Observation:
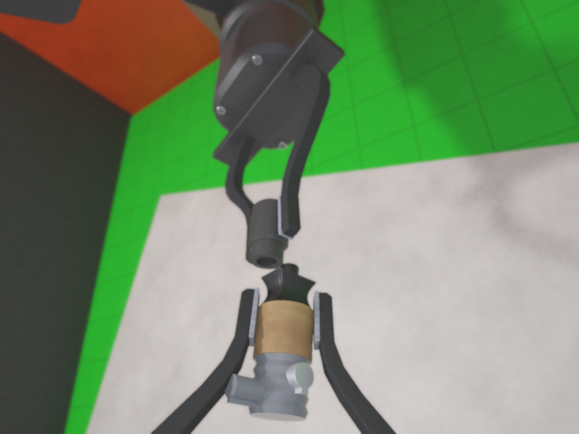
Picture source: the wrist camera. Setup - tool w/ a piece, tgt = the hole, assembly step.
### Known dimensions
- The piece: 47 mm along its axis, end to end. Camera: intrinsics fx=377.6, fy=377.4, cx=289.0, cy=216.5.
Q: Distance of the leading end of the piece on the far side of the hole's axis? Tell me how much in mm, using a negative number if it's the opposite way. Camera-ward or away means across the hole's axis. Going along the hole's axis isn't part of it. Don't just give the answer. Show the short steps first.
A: Tip at (289, 267), hole at (266, 262)
Gap along the axis ≈ 2.5 mm
Pushed straight in, it lands at (290, 260)
Its miss has a component of 2.8 px towards the camera
Scale that way ≈ 1.27 px/mm
Offset = 2.8 / 1.27 = 2.2 mm
Answer: -2.2

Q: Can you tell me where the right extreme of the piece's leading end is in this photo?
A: (299, 268)

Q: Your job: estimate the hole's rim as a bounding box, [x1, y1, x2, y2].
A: [256, 257, 277, 266]

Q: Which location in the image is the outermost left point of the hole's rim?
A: (256, 261)

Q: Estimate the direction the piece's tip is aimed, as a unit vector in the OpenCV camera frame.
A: [0.07, -0.82, 0.57]

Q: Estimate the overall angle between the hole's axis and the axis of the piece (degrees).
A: 1°
